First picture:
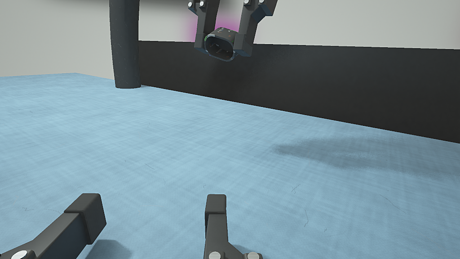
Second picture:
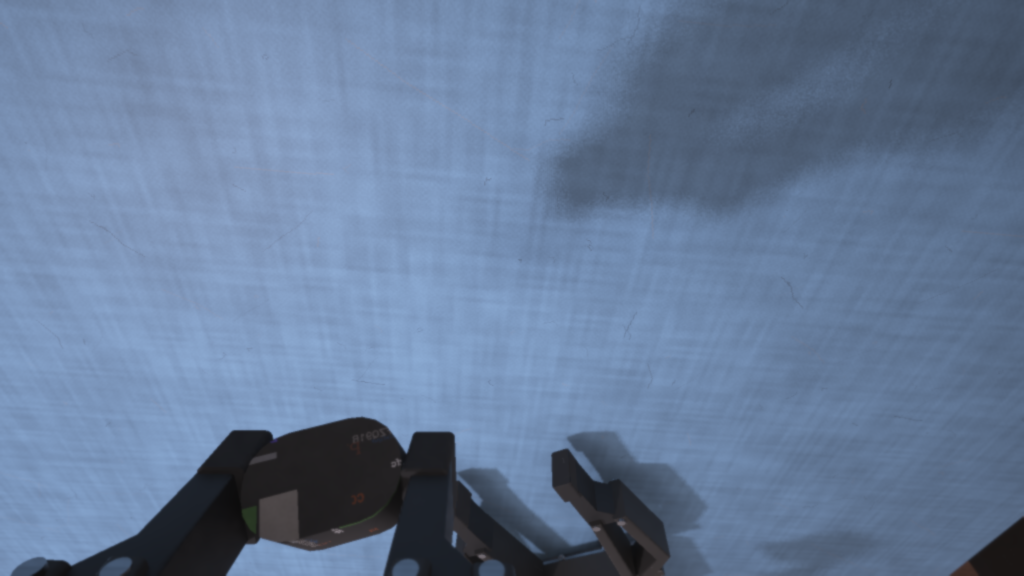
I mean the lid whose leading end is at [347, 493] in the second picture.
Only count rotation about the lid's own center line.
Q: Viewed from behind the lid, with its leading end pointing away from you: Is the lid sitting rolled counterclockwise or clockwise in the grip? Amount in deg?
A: Counterclockwise, 15 deg
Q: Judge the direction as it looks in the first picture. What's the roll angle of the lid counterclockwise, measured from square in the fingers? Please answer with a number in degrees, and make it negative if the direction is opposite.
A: -15
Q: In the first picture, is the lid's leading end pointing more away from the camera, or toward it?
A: Toward
